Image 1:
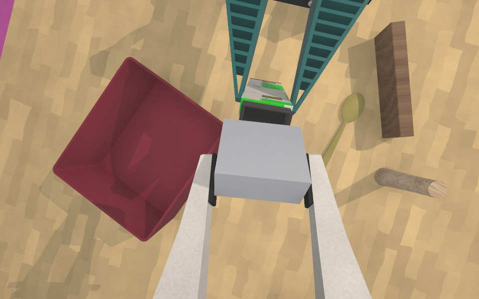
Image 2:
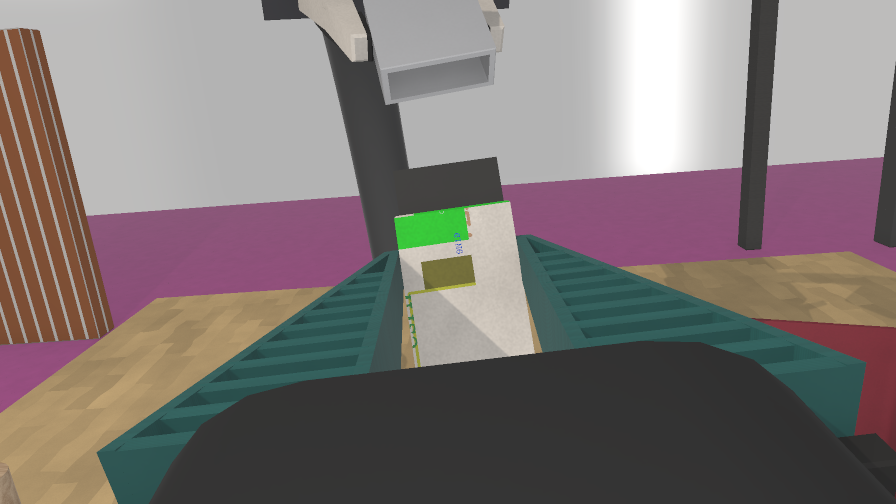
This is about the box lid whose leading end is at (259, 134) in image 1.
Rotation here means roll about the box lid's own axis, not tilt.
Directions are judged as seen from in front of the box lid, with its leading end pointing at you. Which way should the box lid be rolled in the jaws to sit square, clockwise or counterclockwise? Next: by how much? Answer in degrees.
9° clockwise
